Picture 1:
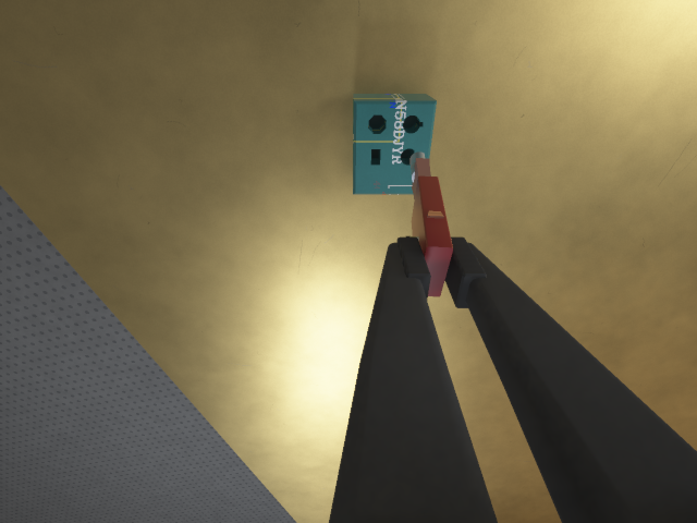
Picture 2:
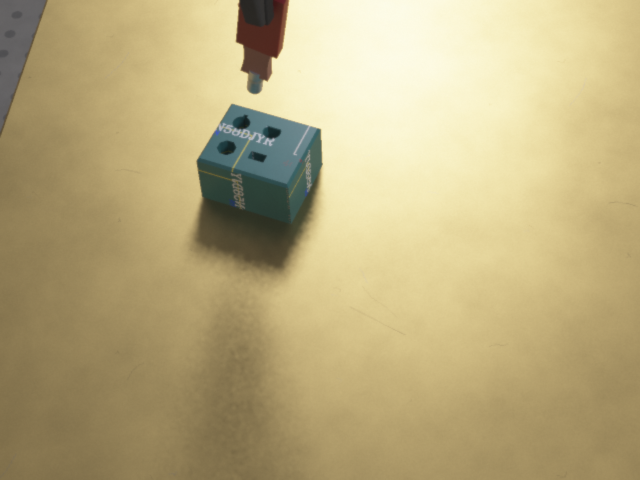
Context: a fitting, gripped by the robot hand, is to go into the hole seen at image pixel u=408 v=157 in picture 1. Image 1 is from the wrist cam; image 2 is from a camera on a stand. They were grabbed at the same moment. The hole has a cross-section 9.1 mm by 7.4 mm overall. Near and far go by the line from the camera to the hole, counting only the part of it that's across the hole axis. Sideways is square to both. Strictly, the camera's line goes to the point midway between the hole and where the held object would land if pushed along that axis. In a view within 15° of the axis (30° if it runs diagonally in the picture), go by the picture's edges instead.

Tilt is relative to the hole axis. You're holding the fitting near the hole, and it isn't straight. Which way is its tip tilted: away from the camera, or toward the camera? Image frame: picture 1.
toward
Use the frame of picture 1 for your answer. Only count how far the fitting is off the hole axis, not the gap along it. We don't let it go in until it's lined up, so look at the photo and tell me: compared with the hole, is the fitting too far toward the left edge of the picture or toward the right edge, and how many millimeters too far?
Toward the right edge, 4 mm
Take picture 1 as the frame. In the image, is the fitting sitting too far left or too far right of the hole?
Right
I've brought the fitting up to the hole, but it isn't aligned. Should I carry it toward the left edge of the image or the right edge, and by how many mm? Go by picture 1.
The left edge, 4 mm
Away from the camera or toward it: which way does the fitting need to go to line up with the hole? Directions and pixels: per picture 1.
away
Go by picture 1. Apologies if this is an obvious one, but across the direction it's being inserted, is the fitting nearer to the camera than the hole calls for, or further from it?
nearer
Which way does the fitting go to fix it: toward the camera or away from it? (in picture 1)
Away from the camera, 6 mm.
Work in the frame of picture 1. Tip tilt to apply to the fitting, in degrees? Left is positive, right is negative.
+10°
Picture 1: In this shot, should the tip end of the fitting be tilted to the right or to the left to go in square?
It should be tilted to the left.
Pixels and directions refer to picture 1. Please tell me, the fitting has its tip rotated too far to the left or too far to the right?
Too far to the right.
